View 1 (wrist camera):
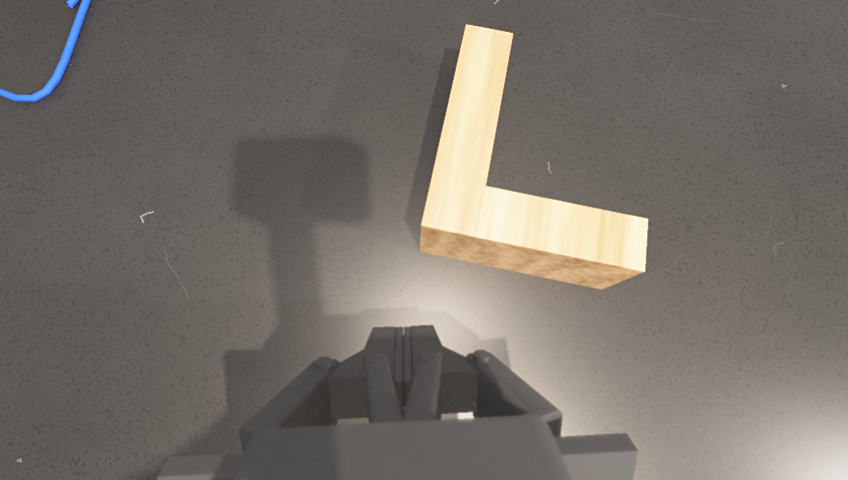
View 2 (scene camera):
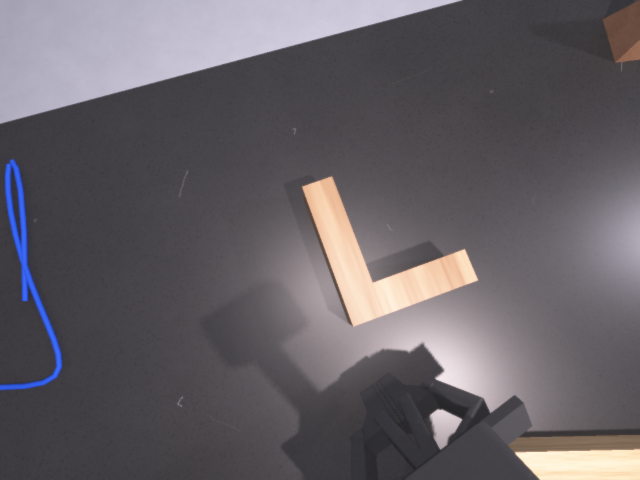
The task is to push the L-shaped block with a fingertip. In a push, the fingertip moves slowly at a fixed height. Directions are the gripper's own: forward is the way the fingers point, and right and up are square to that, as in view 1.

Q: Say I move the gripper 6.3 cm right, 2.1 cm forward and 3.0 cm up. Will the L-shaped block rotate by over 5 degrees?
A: Yes.

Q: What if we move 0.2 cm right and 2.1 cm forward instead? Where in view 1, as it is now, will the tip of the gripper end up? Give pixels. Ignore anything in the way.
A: [410, 314]

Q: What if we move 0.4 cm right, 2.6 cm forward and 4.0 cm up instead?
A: [410, 211]
